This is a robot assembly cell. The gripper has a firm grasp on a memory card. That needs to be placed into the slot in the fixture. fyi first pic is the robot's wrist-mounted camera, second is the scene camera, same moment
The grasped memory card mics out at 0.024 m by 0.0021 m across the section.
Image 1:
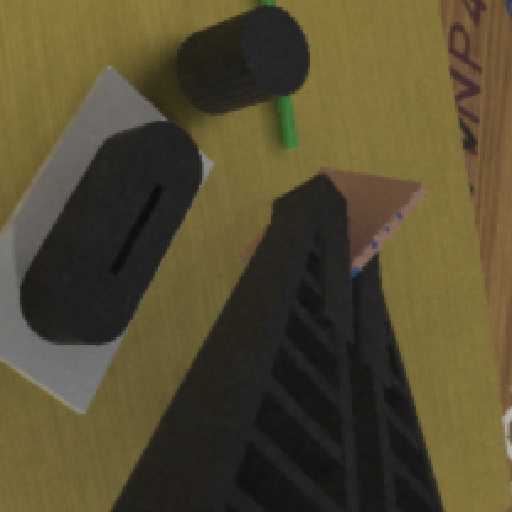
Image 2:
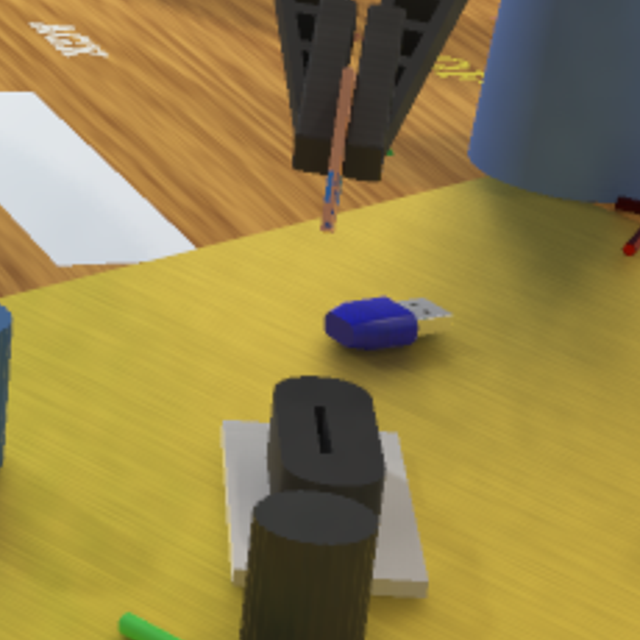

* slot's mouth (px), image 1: [137, 228]
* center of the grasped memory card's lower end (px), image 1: [282, 214]
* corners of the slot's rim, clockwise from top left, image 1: [157, 182], [164, 188], [116, 277], [108, 270]
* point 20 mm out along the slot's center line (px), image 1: [192, 219]
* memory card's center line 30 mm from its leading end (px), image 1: [373, 238]
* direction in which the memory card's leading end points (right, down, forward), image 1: [-0.51, -0.16, 0.85]
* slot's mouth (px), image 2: [323, 429]
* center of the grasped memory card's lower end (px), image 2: [327, 232]
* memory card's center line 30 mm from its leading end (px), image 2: [348, 82]
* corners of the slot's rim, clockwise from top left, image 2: [313, 406], [325, 407], [332, 454], [320, 453]
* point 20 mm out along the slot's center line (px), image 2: [333, 339]
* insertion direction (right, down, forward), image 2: [-0.14, 0.90, 0.41]
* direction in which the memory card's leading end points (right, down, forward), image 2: [-0.15, 0.98, 0.09]
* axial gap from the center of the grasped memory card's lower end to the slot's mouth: 43.1 mm
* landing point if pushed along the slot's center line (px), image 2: [305, 429]
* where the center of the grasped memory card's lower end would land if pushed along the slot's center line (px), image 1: [150, 235]

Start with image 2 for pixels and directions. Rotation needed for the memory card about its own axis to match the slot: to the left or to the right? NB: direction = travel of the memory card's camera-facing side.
right

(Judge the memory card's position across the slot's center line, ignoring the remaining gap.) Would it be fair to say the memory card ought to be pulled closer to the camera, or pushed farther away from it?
pushed

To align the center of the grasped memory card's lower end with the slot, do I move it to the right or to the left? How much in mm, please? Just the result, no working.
right, 3.7 mm

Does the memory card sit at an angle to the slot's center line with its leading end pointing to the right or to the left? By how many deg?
left, 2°

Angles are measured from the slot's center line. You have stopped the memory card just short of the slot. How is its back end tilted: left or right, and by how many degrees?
Right, 2°

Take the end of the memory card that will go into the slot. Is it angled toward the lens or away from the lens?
Toward the lens

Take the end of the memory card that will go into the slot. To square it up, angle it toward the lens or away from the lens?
Away from the lens

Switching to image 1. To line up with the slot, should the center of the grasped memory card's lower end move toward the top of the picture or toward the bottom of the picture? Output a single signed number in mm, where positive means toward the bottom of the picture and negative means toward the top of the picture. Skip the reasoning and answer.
-2.0

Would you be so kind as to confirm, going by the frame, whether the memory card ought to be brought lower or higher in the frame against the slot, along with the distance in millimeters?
Higher, 2.0 mm
